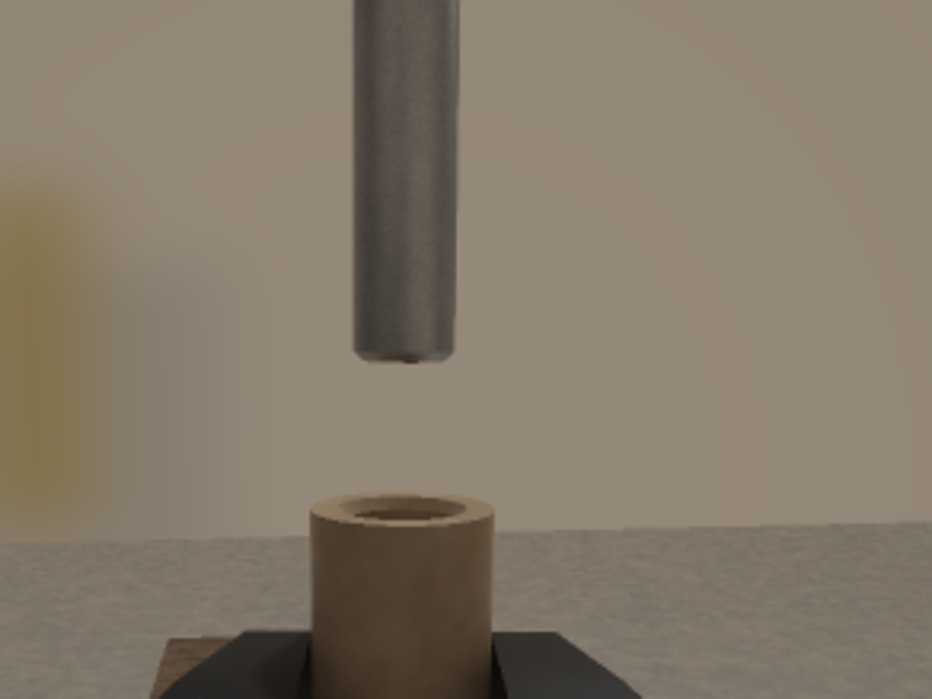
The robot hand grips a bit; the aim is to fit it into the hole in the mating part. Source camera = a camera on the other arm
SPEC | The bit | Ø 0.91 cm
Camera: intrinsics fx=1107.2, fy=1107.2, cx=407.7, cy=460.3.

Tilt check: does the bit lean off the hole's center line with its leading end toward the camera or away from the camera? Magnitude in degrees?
0 degrees
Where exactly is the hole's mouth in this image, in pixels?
(402, 507)
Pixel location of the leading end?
(403, 360)
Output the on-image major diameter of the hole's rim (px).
106 px
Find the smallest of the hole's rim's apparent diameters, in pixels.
20 px
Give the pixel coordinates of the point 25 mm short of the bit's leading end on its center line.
(406, 69)
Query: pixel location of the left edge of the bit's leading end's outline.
(362, 360)
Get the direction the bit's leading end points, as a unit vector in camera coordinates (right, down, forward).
[-0.01, 0.99, 0.14]
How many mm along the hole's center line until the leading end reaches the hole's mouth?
13.3 mm
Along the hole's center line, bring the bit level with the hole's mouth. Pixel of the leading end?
(402, 507)
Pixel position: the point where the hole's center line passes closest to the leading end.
(403, 360)
